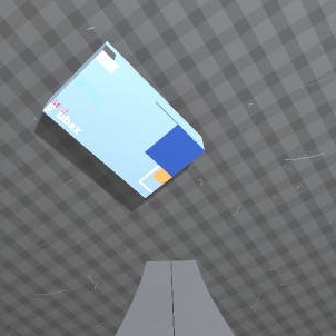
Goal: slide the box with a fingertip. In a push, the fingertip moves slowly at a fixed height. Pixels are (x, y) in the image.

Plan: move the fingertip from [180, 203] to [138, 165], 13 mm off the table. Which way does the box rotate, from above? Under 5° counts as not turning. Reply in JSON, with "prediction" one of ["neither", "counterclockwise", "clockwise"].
{"prediction": "clockwise"}
